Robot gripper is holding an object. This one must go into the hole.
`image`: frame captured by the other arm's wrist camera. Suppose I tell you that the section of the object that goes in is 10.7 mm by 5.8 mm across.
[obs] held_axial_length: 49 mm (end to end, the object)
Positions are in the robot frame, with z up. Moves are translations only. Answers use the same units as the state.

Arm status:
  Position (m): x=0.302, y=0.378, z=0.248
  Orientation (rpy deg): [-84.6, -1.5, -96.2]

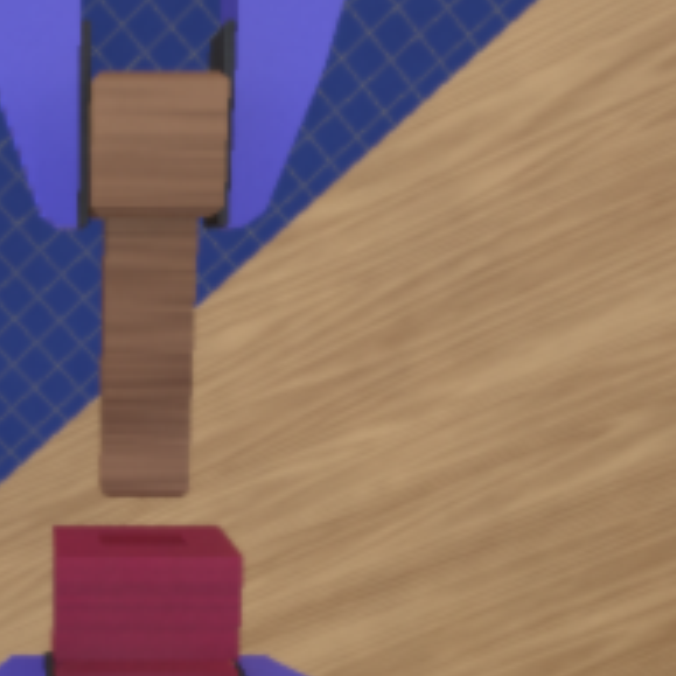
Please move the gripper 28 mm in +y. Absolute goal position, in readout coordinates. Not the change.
x=0.302, y=0.406, z=0.248

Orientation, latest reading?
[-84.6, -1.5, -96.2]
